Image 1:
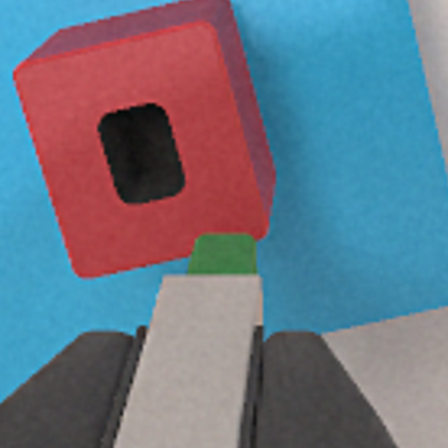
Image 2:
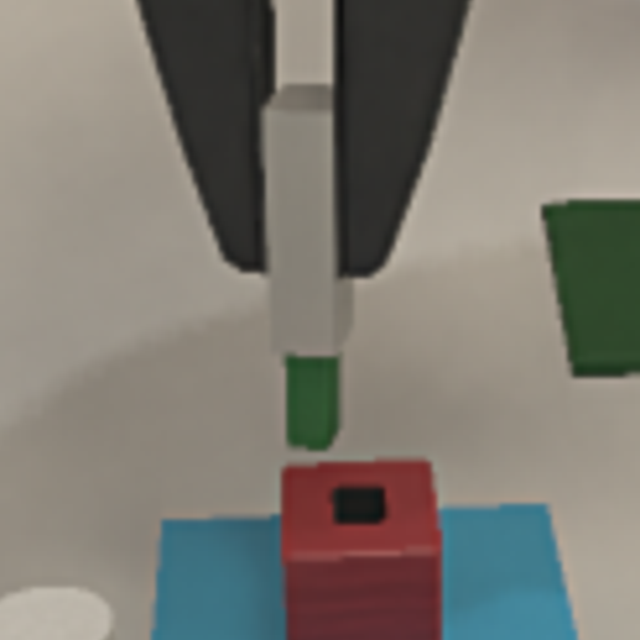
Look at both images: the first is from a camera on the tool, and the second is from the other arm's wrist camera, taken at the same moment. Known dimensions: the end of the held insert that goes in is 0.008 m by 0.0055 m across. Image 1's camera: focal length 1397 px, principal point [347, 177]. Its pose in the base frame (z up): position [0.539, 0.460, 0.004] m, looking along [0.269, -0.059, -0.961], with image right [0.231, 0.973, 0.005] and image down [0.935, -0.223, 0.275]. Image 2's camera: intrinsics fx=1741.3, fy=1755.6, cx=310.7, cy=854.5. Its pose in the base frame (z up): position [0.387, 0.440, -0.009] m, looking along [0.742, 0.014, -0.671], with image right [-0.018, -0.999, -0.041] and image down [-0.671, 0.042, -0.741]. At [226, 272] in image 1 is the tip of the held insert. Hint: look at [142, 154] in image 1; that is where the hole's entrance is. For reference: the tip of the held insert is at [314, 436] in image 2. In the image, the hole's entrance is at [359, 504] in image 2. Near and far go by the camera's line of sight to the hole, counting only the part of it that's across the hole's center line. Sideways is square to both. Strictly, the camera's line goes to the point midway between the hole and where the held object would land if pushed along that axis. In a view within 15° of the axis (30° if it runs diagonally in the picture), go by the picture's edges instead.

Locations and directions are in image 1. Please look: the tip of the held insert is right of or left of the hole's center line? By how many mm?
Right, 10.6 mm
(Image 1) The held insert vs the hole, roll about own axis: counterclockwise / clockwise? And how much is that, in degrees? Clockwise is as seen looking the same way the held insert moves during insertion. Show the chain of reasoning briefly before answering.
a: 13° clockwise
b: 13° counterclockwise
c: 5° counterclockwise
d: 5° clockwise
Across its tip, its midline runs from [195, 272] to [257, 272]
Matched to the hole, that would run from [196, 279] to [256, 266]
So it's rolled about 13° clockwise
=> a
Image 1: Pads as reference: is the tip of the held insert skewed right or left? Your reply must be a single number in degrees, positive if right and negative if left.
0
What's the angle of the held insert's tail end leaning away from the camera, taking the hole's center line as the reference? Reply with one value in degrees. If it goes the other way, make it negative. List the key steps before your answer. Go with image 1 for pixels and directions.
If it were straight, the held insert would be seen about 20° from end-on
It's seen about 25° from end-on
Its tail end leans 25 - 20 = 5° away from the camera, so its tip points towards the camera
=> 5
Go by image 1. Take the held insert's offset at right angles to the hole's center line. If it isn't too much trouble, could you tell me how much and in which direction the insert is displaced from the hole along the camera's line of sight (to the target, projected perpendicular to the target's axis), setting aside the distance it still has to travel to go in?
7.0 mm away from the camera
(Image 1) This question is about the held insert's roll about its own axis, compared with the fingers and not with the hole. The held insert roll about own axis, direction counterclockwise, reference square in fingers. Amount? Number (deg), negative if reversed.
0
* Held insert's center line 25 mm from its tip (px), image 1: [198, 416]
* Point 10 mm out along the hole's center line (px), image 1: [125, 186]
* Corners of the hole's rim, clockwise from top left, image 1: [93, 115], [163, 99], [190, 192], [120, 208]
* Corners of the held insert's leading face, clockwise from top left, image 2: [299, 421], [343, 424], [330, 452], [285, 448]
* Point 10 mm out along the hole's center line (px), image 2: [357, 427]
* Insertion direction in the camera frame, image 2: [0.04, 0.74, 0.67]
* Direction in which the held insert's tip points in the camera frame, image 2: [0.02, 0.79, 0.61]
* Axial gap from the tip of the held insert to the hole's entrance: 2.6 mm
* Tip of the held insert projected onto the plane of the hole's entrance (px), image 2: [315, 455]
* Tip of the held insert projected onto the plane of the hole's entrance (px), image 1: [228, 263]
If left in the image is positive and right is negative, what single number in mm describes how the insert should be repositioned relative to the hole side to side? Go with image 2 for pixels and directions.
-5.0 mm
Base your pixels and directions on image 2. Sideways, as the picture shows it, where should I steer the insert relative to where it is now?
Further right
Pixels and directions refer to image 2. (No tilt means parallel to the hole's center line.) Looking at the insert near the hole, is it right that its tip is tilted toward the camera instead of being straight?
Yes
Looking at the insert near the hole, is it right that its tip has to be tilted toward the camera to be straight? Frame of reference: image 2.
No
